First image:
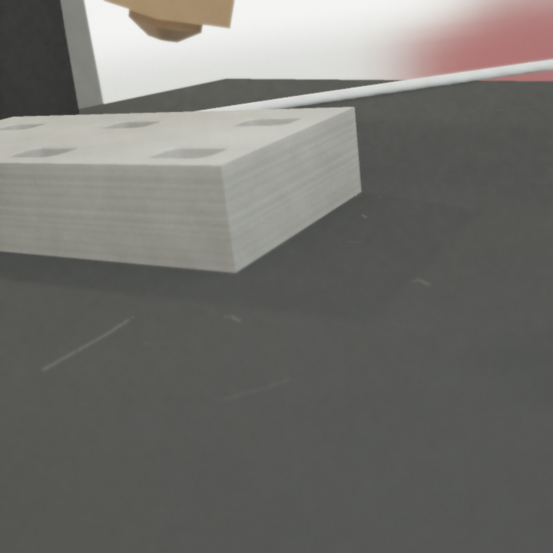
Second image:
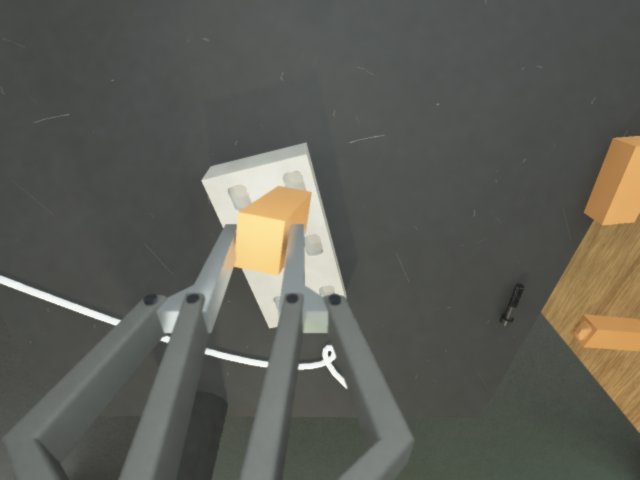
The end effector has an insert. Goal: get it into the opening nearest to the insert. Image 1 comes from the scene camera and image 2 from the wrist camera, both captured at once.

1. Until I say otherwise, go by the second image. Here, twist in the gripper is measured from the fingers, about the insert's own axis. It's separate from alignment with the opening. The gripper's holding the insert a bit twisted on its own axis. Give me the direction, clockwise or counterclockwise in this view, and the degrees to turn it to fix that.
Counterclockwise, 9°
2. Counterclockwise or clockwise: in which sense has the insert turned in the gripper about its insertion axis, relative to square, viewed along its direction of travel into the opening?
Clockwise
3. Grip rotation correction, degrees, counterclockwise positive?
+9°
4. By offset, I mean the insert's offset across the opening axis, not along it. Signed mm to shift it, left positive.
0.8 mm
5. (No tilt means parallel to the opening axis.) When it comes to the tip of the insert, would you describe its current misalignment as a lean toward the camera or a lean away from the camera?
Away
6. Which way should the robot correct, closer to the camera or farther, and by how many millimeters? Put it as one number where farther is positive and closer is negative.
-2.5 mm
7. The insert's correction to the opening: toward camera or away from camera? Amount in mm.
Toward camera, 2.5 mm.
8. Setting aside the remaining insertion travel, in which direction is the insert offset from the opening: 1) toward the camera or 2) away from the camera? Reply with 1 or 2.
2
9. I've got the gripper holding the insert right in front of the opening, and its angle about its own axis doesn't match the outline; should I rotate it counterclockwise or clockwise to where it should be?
Rotate it 21° counterclockwise.
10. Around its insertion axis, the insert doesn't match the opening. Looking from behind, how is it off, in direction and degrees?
Clockwise by 21°
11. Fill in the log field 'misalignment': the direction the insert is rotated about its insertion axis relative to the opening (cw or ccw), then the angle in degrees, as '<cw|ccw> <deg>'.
cw 21
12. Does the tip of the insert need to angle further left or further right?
Further left
